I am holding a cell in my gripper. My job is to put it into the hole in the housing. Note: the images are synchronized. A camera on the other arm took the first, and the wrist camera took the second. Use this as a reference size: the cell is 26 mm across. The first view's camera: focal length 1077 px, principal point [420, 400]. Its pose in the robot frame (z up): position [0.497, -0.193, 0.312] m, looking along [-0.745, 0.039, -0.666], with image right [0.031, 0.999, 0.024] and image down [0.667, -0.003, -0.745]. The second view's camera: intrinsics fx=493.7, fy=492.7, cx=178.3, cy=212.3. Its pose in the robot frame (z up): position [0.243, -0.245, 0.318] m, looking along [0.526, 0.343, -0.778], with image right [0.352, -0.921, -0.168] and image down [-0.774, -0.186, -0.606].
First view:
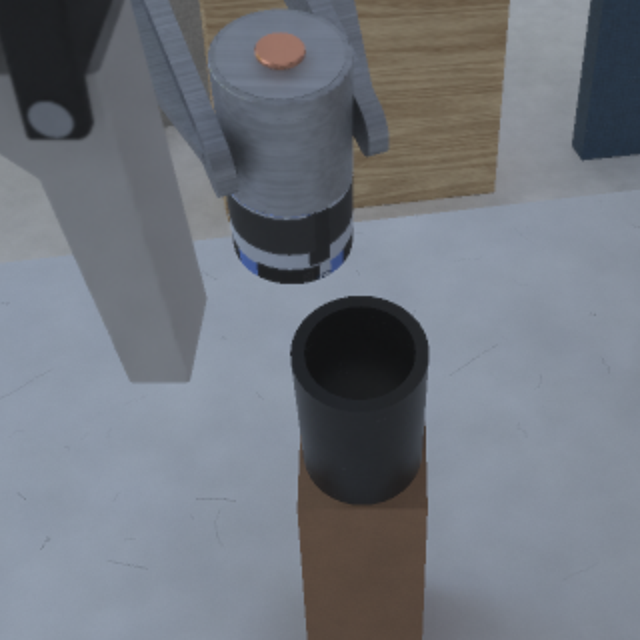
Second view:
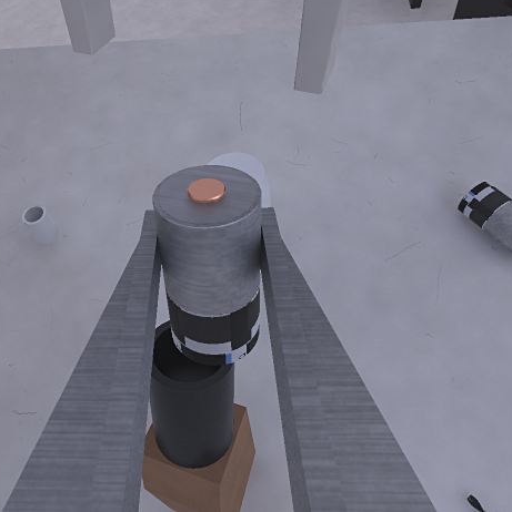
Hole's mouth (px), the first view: [360, 352]
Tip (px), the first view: [293, 239]
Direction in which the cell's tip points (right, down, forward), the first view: [-0.05, 0.54, 0.84]
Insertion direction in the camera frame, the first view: [-0.03, 0.51, 0.86]
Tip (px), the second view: [215, 329]
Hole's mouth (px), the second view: [188, 350]
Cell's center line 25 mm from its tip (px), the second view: [211, 268]
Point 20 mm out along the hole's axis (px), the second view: [186, 312]
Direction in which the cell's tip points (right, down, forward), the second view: [0.09, 0.79, 0.60]
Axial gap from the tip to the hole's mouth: 28.7 mm
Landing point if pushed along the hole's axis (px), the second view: [216, 387]
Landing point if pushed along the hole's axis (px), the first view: [301, 314]
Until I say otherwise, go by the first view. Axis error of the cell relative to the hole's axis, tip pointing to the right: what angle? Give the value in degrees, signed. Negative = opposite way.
-1.3
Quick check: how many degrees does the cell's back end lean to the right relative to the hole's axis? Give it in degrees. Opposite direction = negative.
1.3
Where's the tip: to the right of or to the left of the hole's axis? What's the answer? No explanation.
Left
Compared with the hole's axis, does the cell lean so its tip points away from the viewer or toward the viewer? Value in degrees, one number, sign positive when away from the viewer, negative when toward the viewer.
-2.2
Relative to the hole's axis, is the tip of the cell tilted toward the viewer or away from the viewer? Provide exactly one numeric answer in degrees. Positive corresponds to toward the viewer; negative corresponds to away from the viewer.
2.2
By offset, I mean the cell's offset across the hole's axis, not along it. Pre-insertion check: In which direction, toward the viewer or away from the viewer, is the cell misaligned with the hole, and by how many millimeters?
Away from the viewer, 11.9 mm
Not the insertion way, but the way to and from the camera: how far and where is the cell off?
11.9 mm too far from the camera
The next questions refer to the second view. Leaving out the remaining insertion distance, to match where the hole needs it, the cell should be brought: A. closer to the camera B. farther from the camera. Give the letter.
B
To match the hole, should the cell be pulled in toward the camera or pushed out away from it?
Pushed out
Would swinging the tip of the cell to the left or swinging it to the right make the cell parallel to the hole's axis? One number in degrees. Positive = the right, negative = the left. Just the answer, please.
-1.9
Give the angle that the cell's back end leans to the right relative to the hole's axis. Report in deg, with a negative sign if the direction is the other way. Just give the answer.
-1.9
